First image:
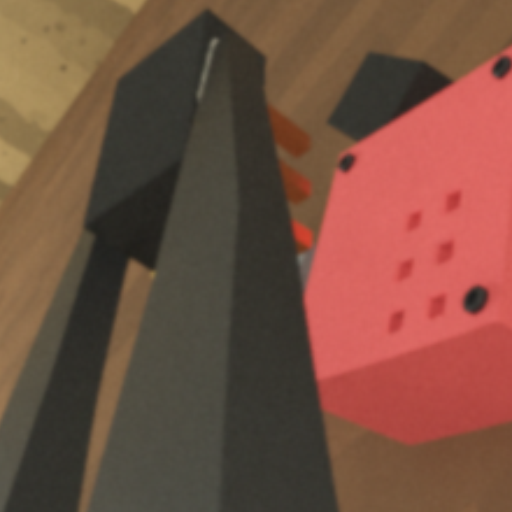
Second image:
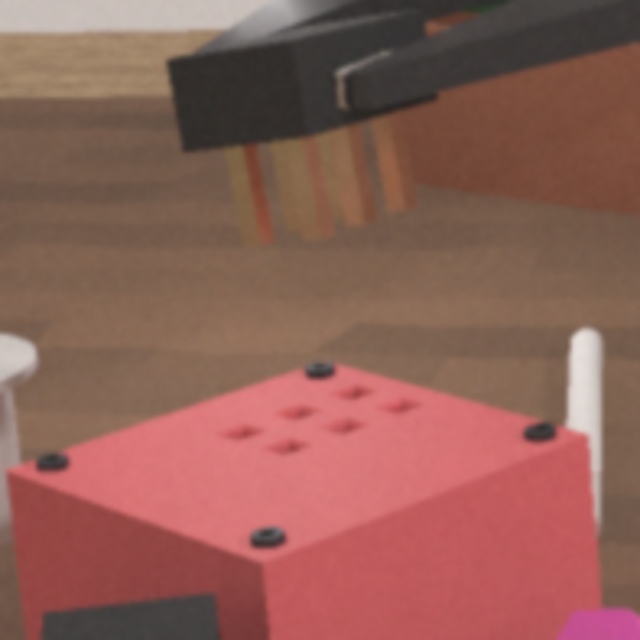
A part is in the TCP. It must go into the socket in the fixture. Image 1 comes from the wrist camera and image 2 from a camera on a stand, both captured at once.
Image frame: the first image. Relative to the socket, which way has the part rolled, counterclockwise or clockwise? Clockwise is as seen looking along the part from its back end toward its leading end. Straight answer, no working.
Counterclockwise
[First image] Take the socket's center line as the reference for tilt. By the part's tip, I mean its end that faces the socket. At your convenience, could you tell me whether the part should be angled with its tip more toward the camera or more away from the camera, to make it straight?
Toward
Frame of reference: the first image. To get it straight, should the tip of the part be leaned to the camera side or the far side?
Lean it 9° to the camera side.
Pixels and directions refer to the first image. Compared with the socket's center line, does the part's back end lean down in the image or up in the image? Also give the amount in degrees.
Up, 5°
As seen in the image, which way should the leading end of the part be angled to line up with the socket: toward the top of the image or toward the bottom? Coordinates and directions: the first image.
top
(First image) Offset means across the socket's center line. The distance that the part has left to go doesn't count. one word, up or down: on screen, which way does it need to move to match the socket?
up
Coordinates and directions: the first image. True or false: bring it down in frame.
False
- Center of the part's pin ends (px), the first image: (279, 208)
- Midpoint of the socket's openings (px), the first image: (422, 259)
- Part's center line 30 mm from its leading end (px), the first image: (154, 118)
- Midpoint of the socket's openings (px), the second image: (320, 419)
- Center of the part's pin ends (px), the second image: (332, 226)
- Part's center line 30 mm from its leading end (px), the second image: (298, 45)
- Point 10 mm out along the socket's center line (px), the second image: (315, 361)
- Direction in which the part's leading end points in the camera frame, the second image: [0.17, 0.98, 0.11]
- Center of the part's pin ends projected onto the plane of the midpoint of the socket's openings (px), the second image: (349, 414)
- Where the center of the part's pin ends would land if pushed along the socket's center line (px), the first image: (412, 281)
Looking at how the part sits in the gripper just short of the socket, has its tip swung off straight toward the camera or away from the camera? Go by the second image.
Its tip has swung 9° toward the camera.
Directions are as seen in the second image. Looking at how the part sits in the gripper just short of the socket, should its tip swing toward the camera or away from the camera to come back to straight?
Its tip should swing 9° away from the camera.
